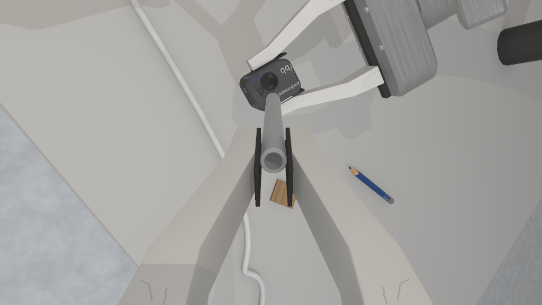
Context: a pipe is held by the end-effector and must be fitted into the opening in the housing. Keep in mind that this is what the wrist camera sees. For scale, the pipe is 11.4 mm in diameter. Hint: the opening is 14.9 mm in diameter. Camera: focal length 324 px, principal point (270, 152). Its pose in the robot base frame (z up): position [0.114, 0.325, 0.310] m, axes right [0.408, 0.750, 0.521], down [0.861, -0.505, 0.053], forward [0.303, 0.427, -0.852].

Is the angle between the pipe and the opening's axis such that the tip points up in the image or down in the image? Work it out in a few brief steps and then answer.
Tip at (273, 99)
50 mm back along its center line: (273, 113)
If it were straight, that would be at (292, 103)
The difference has a component of 9.5 px down in the image
At about 1.48 px/mm, that's 9.5 / 1.48 = 6.4 mm
Its back end leans asin(6.4 / 50) = 7° that way, so its tip points up in the image
Answer: up

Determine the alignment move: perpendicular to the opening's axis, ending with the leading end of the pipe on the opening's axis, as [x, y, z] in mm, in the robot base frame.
[-13.2, 5.6, 1.9]

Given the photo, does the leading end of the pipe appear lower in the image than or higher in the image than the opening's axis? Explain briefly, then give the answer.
Tip at (273, 99), opening at (269, 81)
Gap along the axis ≈ 10.3 mm
Pushed straight in, it lands at (269, 99)
Its miss has a component of 17.4 px down in the image
Scale that way ≈ 1.2 px/mm
Offset = 17.4 / 1.2 = 14.5 mm
Answer: lower

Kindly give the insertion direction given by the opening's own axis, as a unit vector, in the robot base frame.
[0.00, 0.32, -0.95]

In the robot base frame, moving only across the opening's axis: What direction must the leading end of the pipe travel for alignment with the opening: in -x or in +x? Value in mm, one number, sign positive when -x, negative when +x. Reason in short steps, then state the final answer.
Move right ≈ -0.2 mm, along [0.42, 0.86, 0.29]
Move down in the image ≈ -14.5 mm, along [0.91, -0.40, -0.13]
x: -0.2 × 0.42 + -14.5 × 0.91 = -13.3 mm
Answer: 13.3

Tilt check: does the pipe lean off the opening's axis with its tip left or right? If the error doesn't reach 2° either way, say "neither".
right

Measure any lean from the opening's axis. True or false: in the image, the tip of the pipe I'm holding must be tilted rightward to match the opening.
False

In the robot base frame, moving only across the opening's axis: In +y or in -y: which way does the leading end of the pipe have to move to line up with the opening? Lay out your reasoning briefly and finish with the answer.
Move right ≈ -0.2 mm, along [0.42, 0.86, 0.29]
Move down in the image ≈ -14.5 mm, along [0.91, -0.40, -0.13]
y: -0.2 × 0.86 + -14.5 × -0.4 = 5.6 mm
Answer: +y
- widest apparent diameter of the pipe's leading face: 14 px
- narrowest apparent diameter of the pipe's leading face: 14 px
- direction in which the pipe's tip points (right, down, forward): [0.00, -0.34, 0.94]
